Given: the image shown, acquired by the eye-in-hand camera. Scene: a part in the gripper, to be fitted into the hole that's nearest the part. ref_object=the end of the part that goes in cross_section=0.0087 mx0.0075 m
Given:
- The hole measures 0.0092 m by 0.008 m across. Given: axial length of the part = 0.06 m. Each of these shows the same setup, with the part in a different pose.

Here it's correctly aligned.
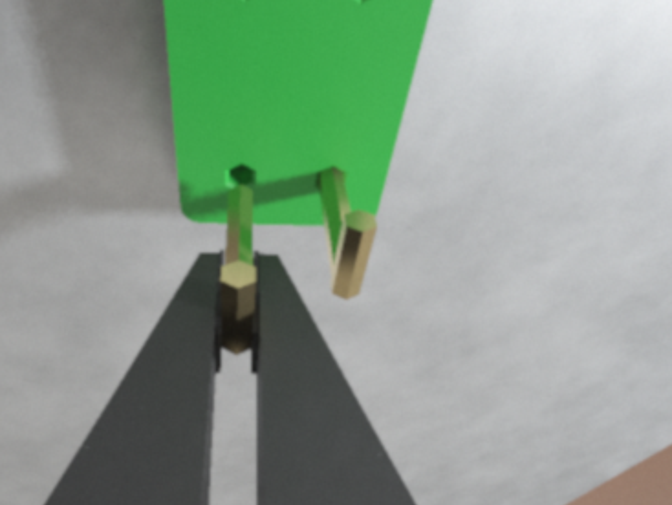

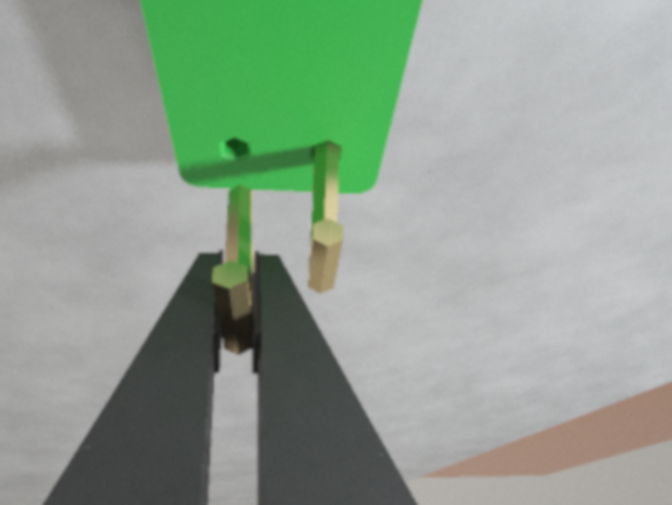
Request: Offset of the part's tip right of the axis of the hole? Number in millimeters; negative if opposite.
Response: 3.7
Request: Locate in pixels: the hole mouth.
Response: (235, 149)
